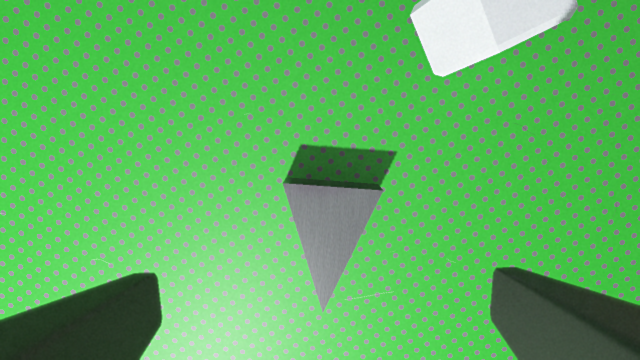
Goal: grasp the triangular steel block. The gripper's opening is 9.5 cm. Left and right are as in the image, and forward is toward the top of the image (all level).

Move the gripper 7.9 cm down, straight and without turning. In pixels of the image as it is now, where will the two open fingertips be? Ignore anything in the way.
[231, 217] and [415, 214]

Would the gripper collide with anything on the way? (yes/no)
no

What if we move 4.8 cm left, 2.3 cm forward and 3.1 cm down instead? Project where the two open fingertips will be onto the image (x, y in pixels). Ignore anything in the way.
[63, 195] and [322, 190]

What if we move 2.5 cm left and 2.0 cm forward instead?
[65, 231] and [407, 226]

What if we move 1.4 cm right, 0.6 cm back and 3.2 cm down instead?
[236, 268] and [486, 264]
